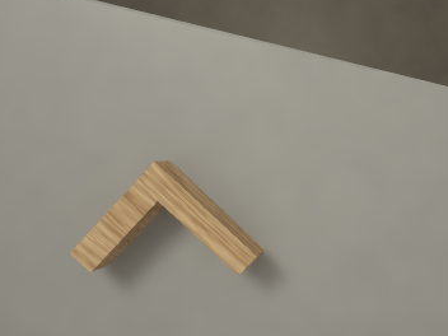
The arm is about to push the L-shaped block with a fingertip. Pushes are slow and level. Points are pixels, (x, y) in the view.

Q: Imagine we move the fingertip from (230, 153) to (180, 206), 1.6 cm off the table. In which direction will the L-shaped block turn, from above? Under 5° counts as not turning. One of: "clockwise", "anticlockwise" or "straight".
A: straight
